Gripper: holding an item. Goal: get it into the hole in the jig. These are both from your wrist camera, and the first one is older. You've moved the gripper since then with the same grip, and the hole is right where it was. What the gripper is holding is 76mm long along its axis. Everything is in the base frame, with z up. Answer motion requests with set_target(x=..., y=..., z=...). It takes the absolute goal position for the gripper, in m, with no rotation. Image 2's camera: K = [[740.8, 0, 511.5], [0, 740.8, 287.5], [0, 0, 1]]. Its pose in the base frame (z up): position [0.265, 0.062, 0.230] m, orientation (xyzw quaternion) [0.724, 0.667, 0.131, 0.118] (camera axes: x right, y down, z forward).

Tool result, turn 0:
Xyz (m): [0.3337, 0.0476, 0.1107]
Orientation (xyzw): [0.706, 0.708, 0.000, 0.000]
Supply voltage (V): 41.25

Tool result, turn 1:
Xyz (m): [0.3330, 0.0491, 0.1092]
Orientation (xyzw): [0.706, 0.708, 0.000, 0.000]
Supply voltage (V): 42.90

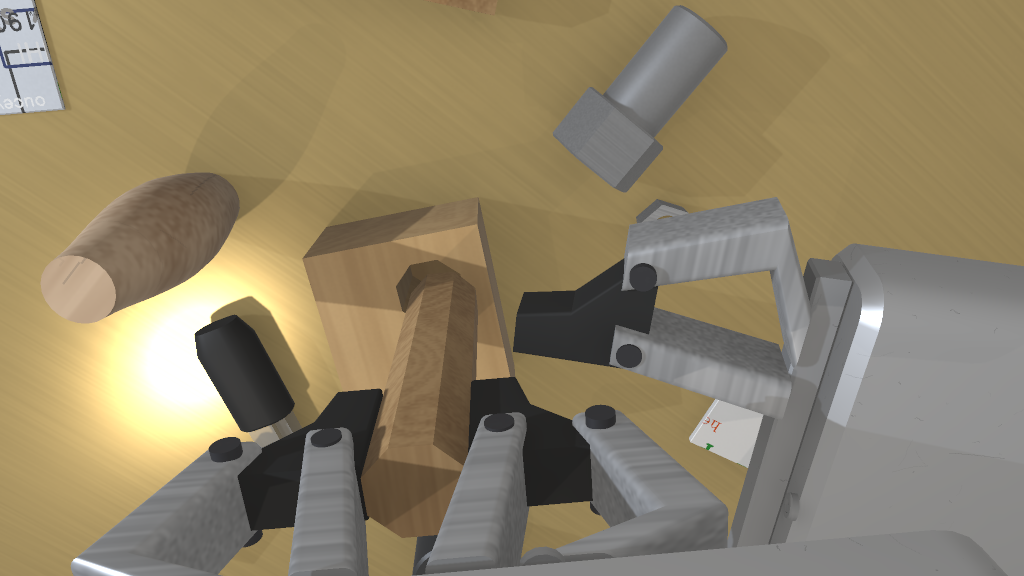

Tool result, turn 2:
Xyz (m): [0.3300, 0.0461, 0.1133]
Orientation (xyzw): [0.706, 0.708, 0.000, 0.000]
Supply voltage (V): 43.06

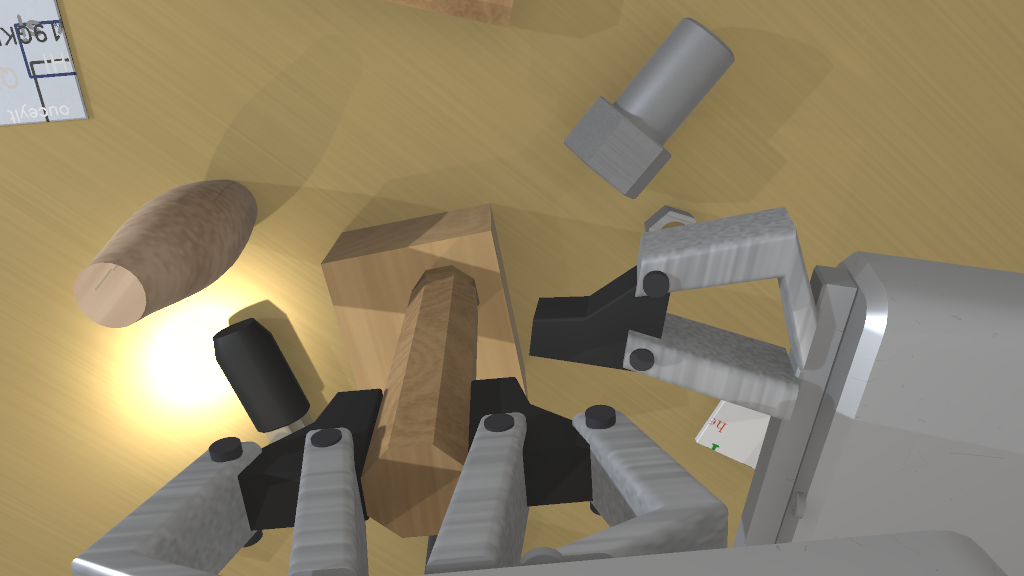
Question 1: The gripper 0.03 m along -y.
set_target(x=0.3300, y=0.0161, z=0.1133)
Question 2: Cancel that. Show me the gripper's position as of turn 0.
[0.3337, 0.0476, 0.1107]
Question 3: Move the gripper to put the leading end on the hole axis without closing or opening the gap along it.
set_target(x=0.3301, y=0.0461, z=0.1133)
